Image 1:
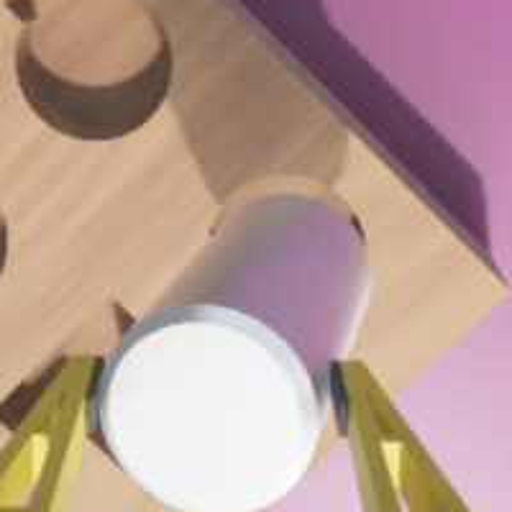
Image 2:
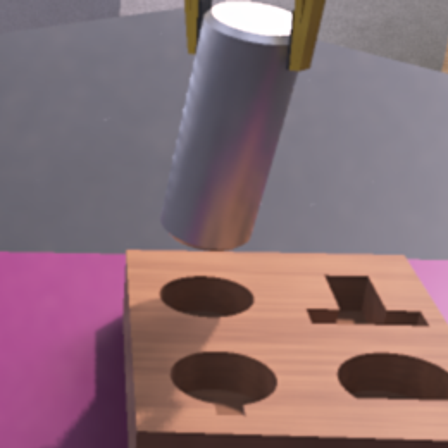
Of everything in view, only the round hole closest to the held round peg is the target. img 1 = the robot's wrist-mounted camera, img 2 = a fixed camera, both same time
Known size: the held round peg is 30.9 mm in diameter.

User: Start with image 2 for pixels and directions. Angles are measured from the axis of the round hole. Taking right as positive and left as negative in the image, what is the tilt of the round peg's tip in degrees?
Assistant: -8°

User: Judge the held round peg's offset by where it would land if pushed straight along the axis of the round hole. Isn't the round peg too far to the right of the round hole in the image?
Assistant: No

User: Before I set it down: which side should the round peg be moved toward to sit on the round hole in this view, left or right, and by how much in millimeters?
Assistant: Right, 2.9 millimeters

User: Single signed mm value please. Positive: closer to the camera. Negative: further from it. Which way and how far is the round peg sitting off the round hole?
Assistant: 2.4

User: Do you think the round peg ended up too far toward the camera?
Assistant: Yes

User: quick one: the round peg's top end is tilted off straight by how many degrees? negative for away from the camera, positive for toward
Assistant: +6°

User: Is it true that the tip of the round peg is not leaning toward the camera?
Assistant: Yes

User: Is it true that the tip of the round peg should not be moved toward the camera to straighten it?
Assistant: No
